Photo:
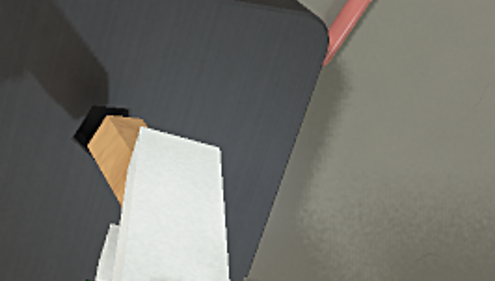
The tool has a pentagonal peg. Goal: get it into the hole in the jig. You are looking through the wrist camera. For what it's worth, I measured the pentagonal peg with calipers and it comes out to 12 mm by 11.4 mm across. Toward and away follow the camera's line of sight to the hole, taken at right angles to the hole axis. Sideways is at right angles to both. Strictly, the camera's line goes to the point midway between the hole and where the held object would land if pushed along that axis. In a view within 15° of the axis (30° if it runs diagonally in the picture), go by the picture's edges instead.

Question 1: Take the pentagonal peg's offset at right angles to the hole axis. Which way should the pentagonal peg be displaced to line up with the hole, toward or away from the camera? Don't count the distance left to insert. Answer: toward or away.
away

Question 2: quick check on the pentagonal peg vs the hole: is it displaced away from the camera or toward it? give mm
toward the camera, 3 mm

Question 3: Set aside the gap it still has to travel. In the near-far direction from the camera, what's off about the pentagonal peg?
It's too near the camera.
